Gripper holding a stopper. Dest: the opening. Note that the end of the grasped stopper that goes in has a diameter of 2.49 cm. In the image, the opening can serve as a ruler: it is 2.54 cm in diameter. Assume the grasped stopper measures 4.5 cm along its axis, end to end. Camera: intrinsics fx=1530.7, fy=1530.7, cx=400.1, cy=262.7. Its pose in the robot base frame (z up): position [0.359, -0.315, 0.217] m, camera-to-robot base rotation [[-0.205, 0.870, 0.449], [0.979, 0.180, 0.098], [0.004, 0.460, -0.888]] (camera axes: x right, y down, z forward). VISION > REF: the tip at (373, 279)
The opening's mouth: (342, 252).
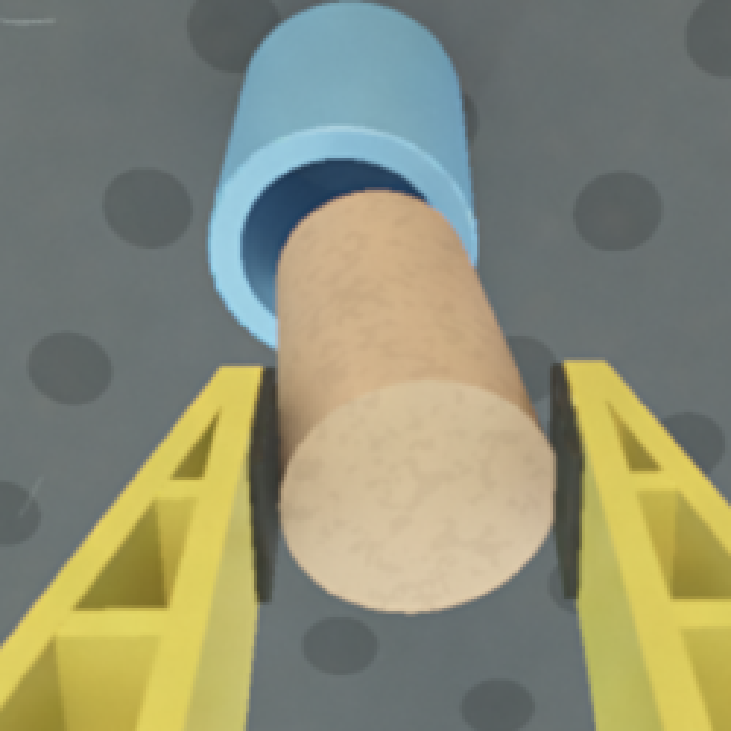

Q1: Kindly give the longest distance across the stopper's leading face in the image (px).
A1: 193
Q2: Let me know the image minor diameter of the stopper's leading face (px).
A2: 169
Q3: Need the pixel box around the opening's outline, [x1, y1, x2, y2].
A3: [239, 157, 444, 340]
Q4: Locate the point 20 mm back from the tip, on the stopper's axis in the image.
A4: (391, 364)
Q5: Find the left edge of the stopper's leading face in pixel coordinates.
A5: (276, 280)
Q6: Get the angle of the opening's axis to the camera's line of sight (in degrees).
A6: 27.0
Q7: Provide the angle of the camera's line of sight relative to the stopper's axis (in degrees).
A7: 28.1
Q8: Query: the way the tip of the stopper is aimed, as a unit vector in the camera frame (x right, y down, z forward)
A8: [-0.11, -0.45, 0.89]
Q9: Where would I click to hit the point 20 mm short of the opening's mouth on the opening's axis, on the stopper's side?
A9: (337, 333)
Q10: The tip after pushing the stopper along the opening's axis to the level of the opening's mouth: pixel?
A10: (373, 256)
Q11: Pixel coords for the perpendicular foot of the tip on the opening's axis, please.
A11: (340, 275)
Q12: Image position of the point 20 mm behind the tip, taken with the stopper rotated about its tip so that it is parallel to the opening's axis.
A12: (371, 366)
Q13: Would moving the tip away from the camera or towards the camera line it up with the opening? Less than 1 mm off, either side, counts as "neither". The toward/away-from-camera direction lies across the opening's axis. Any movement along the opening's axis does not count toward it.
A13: neither
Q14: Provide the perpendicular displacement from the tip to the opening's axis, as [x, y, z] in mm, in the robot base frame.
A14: [0.2, -3.9, 0.0]
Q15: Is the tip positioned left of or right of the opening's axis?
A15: right
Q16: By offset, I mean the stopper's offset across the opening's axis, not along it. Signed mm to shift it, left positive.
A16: 3.9 mm
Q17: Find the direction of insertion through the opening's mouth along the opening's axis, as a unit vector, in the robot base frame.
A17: [0.00, 0.00, -1.00]
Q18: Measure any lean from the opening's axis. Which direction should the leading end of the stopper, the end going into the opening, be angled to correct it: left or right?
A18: right
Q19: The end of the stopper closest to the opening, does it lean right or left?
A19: It leans left.
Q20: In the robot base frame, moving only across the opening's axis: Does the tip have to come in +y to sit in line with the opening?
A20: no
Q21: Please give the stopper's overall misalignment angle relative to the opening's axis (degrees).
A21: 6.3
